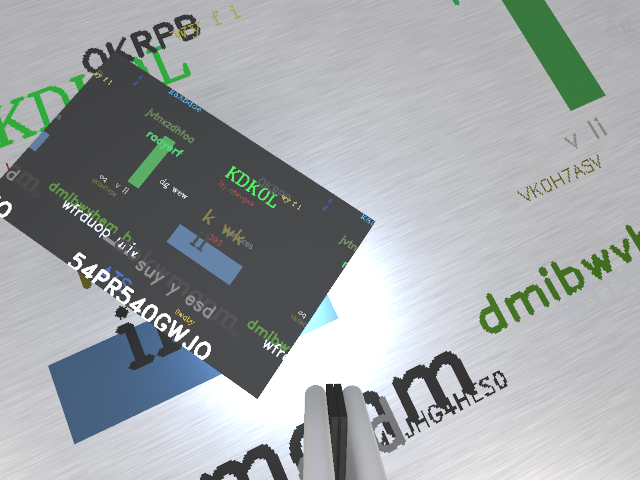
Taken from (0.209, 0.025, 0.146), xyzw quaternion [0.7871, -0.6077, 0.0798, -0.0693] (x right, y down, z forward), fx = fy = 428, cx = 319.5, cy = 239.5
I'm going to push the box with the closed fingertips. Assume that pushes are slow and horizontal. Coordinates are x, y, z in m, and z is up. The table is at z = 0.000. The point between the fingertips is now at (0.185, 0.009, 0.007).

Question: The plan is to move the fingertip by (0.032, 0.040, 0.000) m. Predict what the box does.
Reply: It slides along with almost no turn.
